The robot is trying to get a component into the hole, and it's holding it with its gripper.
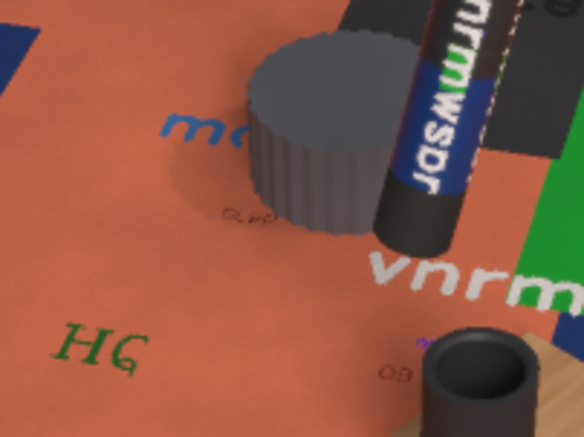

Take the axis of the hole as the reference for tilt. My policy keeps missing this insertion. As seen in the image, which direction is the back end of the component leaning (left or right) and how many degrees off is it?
Right, 13 degrees
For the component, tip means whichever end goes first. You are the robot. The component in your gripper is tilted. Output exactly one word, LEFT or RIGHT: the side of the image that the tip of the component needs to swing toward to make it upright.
RIGHT
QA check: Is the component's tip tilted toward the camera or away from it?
The tip is tilted 13° toward the camera.
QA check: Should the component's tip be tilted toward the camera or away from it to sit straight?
The tip should be tilted 13° away from the camera.
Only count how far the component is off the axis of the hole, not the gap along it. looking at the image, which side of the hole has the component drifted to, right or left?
left
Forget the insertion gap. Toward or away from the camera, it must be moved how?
Toward the camera
